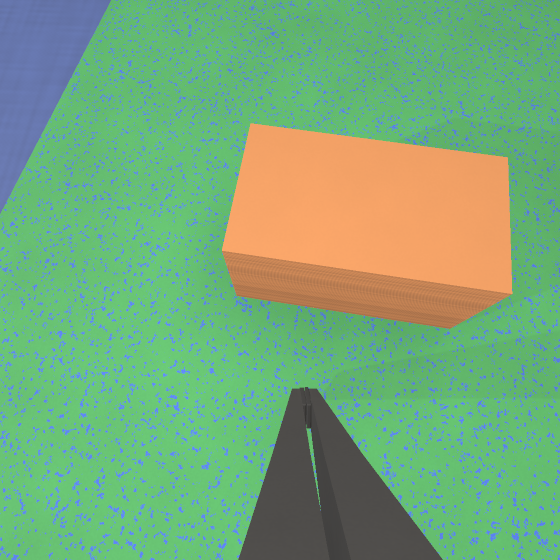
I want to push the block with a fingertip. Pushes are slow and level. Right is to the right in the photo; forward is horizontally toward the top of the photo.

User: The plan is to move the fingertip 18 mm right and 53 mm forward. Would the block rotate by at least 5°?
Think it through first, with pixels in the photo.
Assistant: The push goes from [304, 398] to [342, 273].
In the photo, it goes mostly up.
The center of mass is at [357, 234]. Projected to the push's height, it's at [350, 251].
The push's line passes through the center of mass.
Pushing up, through the center of mass, slides it with almost no turn.
Answer: No.

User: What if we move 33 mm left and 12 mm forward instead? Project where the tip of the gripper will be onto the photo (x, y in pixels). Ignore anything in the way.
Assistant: [221, 367]

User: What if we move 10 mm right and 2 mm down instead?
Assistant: [328, 399]
